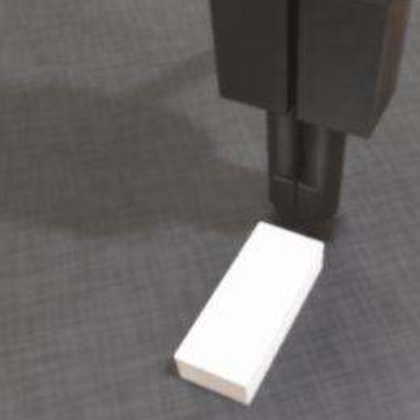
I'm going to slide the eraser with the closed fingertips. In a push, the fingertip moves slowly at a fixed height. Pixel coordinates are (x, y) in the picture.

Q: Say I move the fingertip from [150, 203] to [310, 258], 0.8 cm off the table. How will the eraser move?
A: It slides, and turns clockwise by about 45° (seen from above).
